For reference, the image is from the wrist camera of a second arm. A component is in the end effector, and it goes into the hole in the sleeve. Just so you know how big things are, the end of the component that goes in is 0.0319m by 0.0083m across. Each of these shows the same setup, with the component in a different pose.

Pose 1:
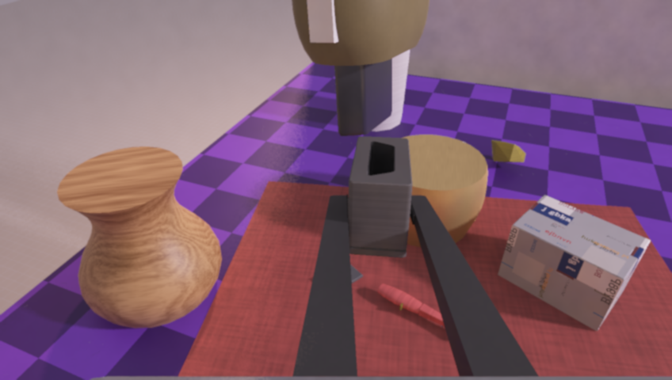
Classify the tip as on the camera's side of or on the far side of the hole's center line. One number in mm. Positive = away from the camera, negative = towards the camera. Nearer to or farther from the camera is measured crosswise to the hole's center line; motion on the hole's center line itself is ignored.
-3.6
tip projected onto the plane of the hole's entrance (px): (367,160)
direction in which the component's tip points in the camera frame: [0.06, 0.90, 0.43]

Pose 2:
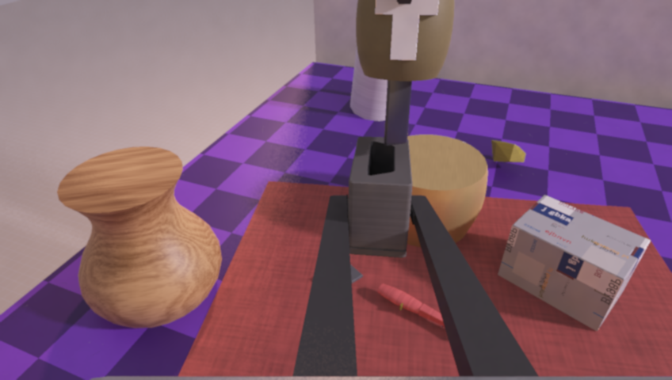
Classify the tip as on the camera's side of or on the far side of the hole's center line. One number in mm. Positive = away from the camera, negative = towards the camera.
10.7
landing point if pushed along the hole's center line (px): (394,147)
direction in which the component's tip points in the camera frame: [-0.01, 0.92, 0.40]

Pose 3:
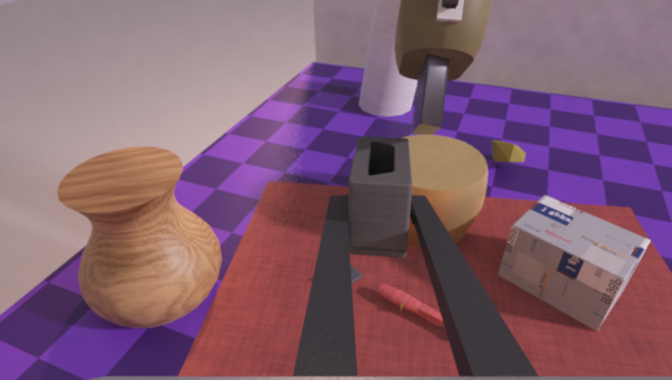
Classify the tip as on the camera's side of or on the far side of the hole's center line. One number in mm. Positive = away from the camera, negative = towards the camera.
12.0
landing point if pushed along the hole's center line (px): (424,148)
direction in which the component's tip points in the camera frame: [-0.11, 0.99, 0.02]

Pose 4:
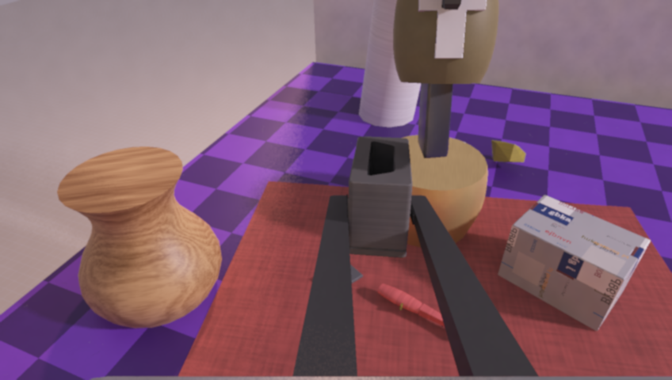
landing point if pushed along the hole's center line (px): (430,160)
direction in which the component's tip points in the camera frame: [0.00, 0.96, 0.27]

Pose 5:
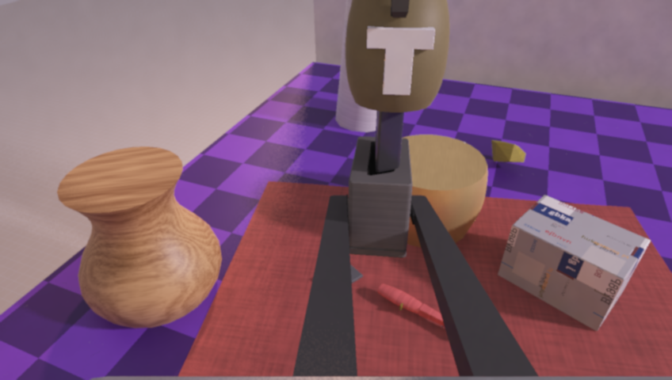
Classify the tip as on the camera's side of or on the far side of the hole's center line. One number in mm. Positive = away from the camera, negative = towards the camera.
1.5
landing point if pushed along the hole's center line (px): (386,155)
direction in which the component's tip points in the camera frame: [0.00, 0.88, 0.48]

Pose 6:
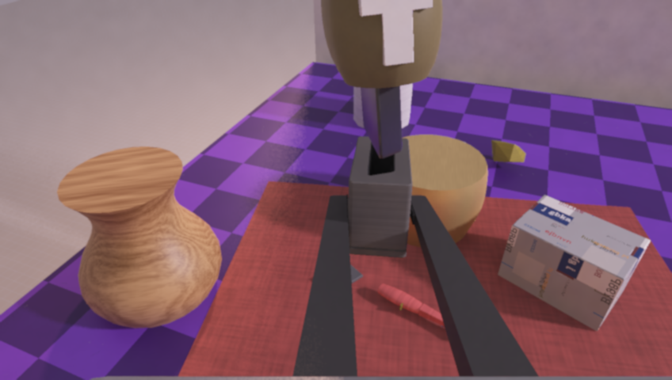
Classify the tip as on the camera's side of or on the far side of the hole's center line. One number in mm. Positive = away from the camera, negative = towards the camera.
-7.5
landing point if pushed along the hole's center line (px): (381,165)
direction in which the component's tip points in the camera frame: [0.10, 0.89, 0.44]

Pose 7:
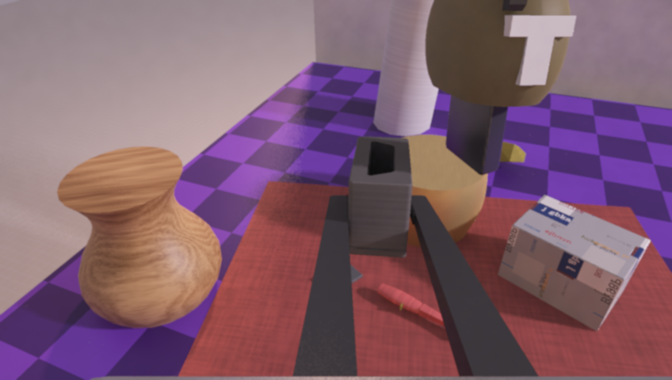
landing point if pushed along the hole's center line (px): (471,162)
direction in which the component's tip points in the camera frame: [-0.01, 0.92, 0.38]

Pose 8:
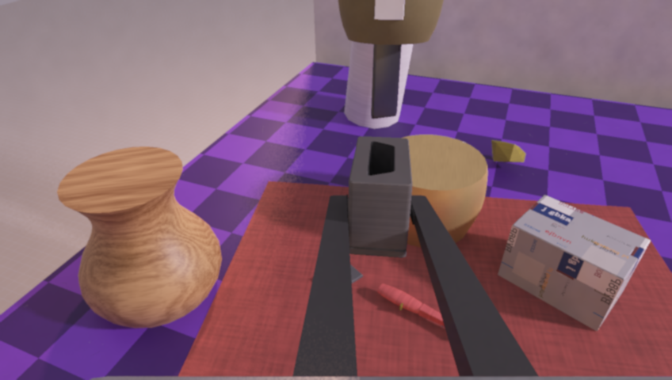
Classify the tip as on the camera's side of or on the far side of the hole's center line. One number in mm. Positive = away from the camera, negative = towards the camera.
0.0
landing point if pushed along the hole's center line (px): (381,157)
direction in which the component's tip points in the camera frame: [0.00, 0.89, 0.45]
